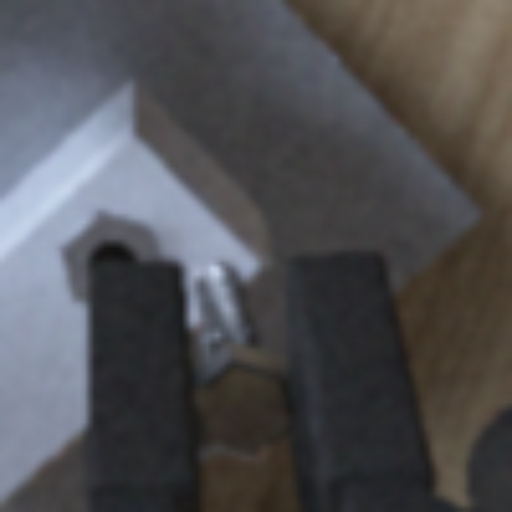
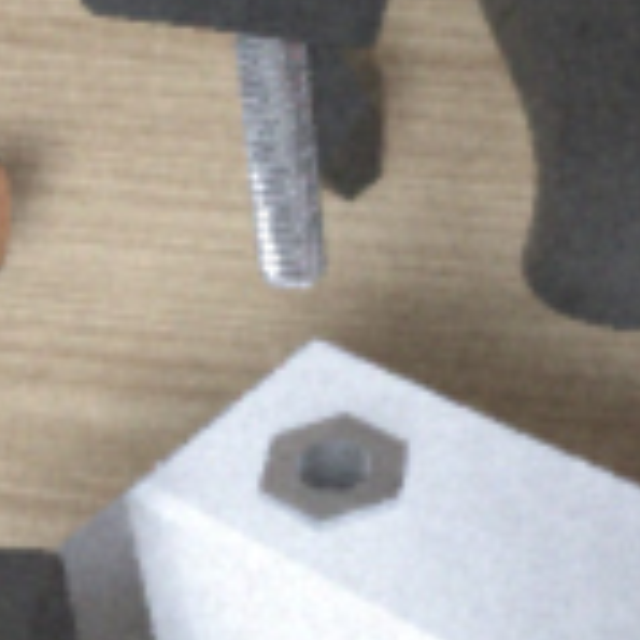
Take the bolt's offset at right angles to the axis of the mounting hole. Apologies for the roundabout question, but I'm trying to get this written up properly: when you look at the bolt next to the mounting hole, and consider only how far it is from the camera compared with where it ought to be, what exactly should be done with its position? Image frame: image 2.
Move it closer to the camera

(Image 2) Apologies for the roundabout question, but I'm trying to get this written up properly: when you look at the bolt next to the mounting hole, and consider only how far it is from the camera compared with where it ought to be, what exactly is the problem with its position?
It's too far from the camera

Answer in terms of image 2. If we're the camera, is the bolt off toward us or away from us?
away from us

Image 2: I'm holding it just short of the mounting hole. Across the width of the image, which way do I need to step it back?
To the right.
